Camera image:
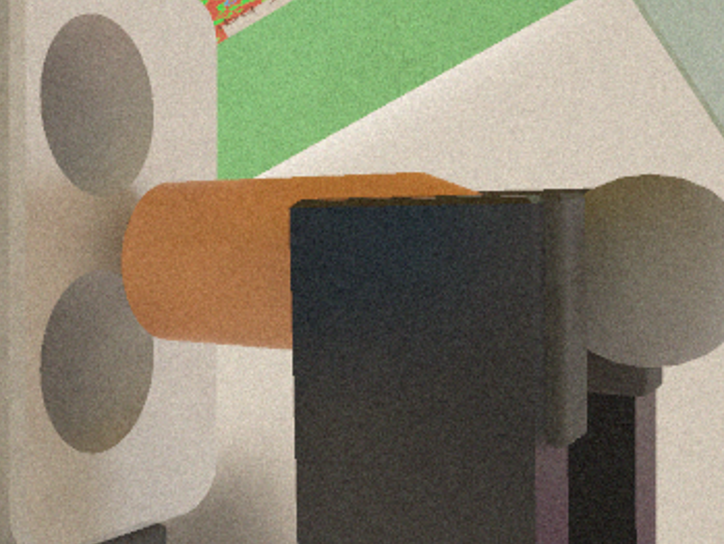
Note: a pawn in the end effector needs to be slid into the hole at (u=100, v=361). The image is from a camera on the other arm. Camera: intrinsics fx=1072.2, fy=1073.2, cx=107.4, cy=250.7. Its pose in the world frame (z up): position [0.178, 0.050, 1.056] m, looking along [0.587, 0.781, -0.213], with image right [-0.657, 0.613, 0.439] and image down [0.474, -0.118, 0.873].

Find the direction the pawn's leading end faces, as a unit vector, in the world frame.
[0.88, 0.04, -0.48]

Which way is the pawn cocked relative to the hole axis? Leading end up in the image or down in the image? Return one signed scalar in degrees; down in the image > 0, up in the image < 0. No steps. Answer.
-1

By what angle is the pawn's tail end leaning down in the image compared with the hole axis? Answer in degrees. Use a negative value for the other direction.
1

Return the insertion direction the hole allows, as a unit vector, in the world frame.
[0.88, 0.00, -0.48]

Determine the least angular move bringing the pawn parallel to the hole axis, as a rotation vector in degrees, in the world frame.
[-1, 0, -2]

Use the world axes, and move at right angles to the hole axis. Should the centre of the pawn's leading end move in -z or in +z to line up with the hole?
+z

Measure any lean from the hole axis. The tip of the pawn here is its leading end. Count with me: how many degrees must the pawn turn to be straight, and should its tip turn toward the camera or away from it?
2 degrees, toward the camera.

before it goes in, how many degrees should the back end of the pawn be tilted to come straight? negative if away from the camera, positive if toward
-2°

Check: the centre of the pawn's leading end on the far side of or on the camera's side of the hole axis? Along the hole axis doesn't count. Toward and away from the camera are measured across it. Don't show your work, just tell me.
far side

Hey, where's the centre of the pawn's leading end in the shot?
[169, 261]

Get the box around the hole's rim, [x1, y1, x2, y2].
[40, 270, 153, 453]

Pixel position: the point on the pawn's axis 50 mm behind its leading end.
[594, 269]

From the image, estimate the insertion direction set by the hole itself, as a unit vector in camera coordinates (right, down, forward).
[-0.79, 0.00, 0.62]

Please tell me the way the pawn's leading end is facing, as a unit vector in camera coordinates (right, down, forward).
[-0.76, -0.01, 0.65]

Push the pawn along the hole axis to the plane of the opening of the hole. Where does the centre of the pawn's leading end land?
[136, 260]
